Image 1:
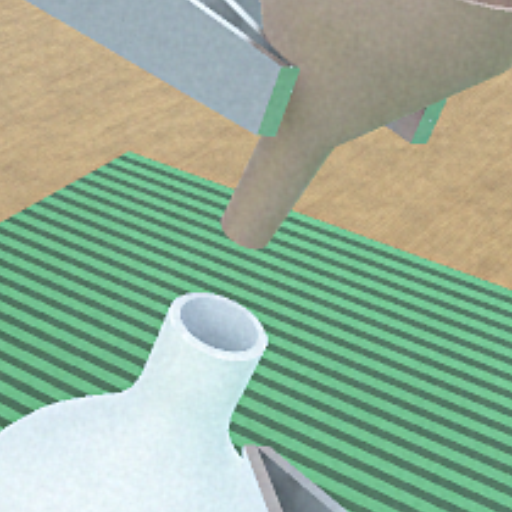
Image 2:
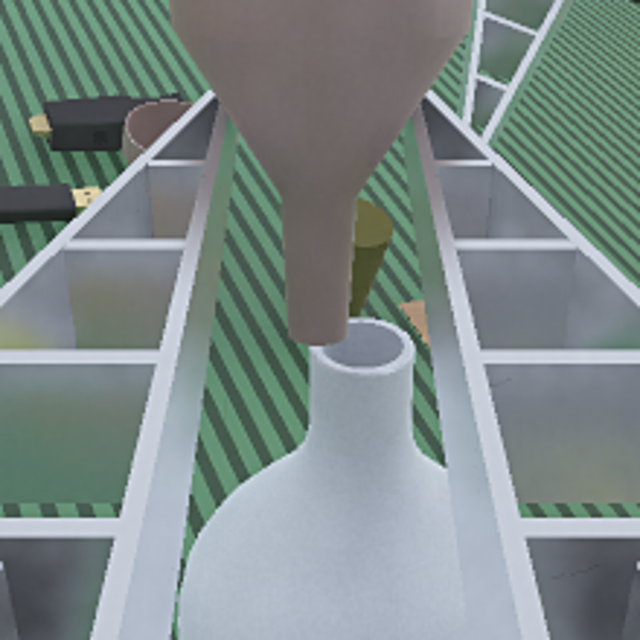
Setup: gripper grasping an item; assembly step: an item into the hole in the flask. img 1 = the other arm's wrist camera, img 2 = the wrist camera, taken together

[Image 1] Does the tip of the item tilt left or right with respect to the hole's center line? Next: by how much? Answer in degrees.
5 degrees left

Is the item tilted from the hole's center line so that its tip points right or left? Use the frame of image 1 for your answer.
Left

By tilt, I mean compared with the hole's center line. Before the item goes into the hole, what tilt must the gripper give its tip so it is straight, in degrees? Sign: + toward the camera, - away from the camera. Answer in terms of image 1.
+6°

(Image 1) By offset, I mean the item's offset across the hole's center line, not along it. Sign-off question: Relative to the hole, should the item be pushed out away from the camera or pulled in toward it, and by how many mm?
In toward the camera, 14.3 mm
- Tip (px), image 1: [245, 230]
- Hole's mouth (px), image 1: [219, 324]
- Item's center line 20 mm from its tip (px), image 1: [299, 136]
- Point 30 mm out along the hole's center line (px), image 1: [290, 170]
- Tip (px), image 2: [317, 332]
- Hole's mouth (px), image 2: [362, 344]
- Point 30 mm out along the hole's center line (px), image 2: [365, 181]
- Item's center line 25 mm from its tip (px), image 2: [318, 175]
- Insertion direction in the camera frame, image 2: [0.00, 0.93, 0.37]
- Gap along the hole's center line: 10.1 mm
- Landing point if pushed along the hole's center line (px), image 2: [317, 388]
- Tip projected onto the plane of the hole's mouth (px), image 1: [224, 277]

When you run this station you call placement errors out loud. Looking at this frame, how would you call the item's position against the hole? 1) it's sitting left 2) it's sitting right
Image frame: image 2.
1
